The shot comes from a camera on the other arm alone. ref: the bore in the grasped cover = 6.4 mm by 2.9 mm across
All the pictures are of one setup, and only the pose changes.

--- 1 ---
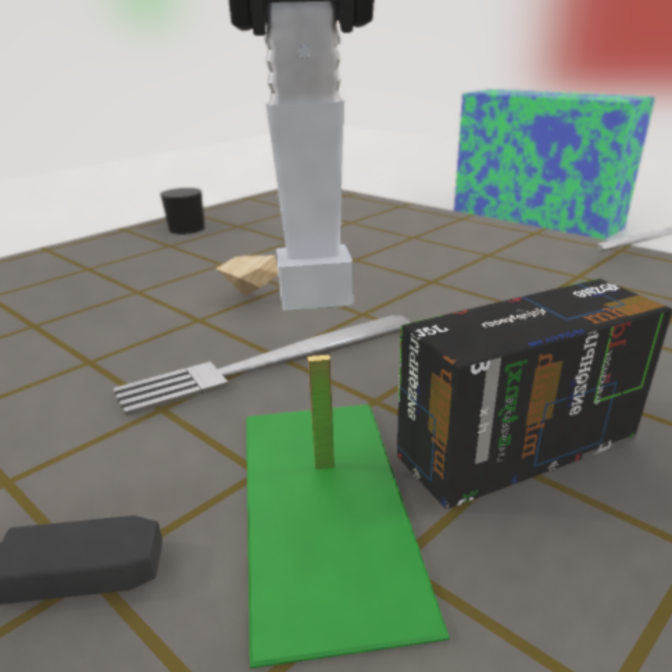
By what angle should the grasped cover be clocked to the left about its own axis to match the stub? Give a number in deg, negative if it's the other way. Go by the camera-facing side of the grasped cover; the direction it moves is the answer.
0
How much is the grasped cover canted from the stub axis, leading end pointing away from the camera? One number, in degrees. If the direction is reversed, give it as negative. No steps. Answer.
0
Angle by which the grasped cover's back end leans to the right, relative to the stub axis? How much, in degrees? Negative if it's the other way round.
0
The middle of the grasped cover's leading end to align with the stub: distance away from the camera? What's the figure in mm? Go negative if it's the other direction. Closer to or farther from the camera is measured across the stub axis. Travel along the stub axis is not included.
0.0
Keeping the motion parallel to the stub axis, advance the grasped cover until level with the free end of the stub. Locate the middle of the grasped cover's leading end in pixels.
(318, 358)

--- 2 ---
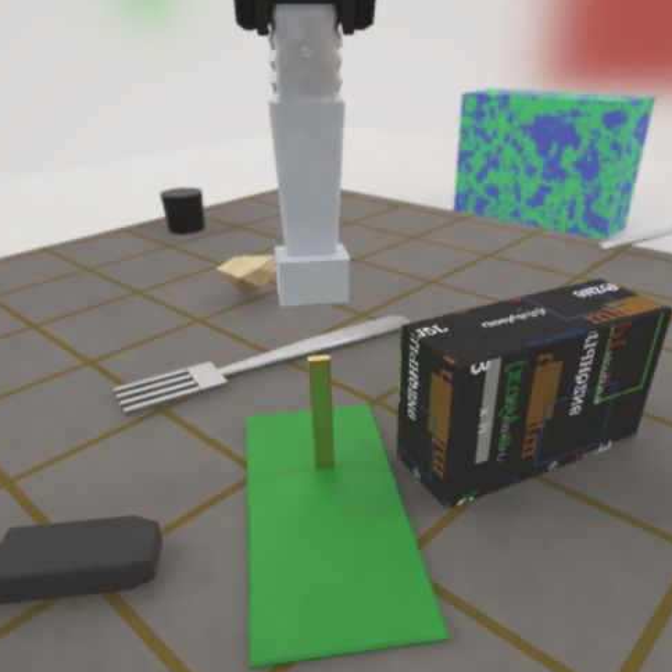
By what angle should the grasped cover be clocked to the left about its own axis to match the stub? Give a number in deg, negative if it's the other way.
0
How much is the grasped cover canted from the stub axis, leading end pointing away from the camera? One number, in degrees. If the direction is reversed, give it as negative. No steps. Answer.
-2
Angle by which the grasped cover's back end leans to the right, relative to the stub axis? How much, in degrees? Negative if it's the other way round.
1
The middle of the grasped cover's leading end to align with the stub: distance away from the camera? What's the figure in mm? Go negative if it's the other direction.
-2.6
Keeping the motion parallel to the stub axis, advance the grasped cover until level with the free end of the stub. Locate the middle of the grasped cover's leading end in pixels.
(316, 353)
